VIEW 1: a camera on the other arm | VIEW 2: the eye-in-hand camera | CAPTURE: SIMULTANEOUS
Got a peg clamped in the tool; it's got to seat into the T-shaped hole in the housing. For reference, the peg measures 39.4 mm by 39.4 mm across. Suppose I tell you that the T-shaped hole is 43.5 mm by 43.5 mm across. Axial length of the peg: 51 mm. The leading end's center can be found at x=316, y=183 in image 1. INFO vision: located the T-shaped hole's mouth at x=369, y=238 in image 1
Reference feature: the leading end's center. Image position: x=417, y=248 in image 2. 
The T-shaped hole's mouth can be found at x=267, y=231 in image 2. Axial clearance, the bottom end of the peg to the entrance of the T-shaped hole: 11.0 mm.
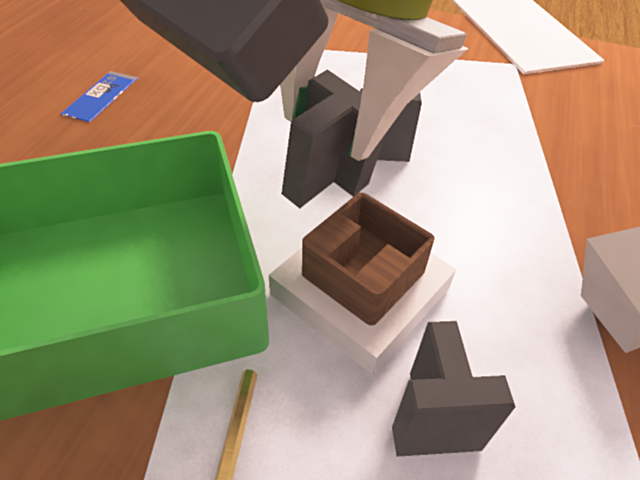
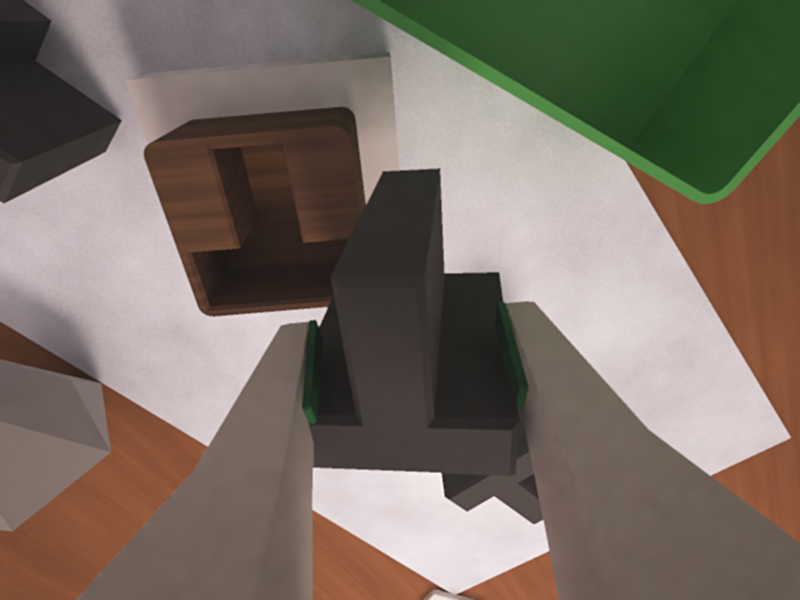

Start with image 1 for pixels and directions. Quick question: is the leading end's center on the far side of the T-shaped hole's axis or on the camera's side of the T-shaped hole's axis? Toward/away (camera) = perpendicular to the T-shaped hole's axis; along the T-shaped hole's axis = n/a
Far side

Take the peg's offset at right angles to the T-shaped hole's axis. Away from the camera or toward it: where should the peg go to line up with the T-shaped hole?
Toward it

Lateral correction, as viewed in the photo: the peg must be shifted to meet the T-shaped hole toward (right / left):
Right

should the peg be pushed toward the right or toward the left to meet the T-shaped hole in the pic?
toward the right

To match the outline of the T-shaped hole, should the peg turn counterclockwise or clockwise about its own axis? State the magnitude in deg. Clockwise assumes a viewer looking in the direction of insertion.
1° clockwise

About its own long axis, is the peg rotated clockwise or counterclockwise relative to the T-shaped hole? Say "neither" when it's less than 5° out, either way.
neither
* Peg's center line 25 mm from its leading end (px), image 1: x=323, y=148
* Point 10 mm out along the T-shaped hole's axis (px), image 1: x=371, y=225
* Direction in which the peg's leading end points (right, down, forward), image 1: [-0.15, 0.57, 0.81]
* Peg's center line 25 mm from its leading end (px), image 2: x=407, y=302
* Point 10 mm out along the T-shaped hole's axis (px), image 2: x=258, y=248
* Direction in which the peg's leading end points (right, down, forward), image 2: [0.12, -0.53, 0.84]
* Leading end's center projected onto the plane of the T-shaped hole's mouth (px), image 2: x=414, y=230
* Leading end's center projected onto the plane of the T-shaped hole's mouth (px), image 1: x=315, y=198

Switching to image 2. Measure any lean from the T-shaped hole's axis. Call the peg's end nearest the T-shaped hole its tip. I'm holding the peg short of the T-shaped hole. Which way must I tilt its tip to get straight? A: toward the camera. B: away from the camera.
B
